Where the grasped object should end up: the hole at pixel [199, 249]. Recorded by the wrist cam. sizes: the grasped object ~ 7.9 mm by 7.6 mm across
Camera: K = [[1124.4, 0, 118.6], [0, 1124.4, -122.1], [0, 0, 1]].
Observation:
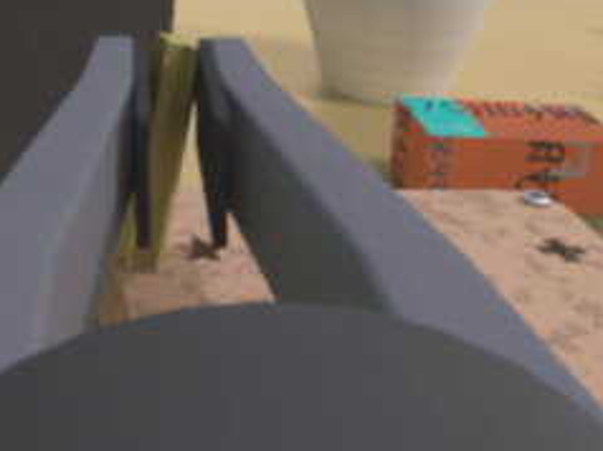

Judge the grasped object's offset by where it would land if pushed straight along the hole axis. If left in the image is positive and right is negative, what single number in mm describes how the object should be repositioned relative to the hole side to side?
-9.7 mm
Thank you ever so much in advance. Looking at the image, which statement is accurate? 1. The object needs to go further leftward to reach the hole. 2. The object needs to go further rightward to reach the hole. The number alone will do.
2
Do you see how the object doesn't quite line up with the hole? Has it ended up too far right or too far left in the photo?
It's ended up too far left.
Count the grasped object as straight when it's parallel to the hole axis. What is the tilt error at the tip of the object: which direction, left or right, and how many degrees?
Left, 6°
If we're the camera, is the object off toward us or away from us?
toward us
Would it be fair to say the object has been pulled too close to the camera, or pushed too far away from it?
pulled
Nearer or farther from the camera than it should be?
nearer
